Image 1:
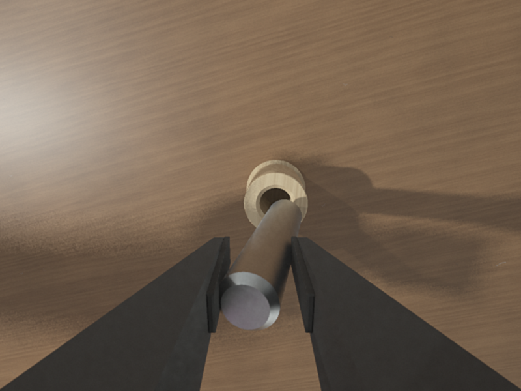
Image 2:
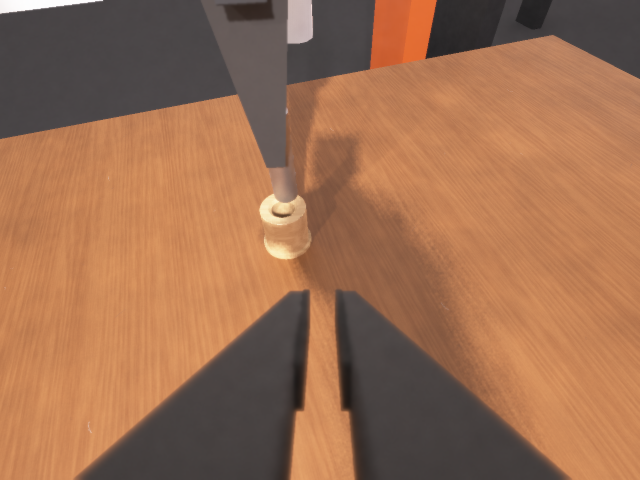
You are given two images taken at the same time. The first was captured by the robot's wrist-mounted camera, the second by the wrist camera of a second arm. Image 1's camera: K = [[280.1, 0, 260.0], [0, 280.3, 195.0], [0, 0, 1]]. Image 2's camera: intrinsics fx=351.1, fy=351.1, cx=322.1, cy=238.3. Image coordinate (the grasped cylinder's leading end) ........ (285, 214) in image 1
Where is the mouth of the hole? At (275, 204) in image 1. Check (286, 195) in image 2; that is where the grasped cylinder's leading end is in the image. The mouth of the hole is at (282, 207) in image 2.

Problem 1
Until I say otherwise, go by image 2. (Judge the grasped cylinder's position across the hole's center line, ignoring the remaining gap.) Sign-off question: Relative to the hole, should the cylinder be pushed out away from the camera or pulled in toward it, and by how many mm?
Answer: In toward the camera, 4 mm
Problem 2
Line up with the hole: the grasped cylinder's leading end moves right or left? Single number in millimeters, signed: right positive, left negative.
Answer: -3
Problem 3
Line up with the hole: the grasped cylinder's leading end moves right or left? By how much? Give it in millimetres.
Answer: Left, 3 mm
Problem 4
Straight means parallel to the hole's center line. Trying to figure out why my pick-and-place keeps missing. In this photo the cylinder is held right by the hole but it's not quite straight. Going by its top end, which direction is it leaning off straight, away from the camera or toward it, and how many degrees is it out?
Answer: Toward the camera, 9°
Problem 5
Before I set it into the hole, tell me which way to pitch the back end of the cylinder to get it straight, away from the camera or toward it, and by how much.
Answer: Away from the camera by 9°
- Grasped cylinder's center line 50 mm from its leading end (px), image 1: (263, 265)
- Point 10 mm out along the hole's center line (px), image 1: (275, 210)
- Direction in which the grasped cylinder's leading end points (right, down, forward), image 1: [0.22, -0.24, 0.95]
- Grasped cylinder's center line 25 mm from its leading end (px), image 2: (281, 170)
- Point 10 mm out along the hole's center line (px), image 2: (281, 196)
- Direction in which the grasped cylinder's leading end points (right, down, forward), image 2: [0.02, 0.51, 0.86]
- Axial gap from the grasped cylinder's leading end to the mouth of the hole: 7 mm
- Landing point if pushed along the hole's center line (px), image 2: (287, 202)
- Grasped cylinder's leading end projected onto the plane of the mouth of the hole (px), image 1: (284, 210)
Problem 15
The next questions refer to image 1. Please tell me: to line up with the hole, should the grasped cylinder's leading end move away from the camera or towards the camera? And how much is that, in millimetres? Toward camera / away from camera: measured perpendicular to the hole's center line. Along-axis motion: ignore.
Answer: Towards, 3 mm
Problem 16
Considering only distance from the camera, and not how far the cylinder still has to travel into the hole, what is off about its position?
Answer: It is too far from the camera
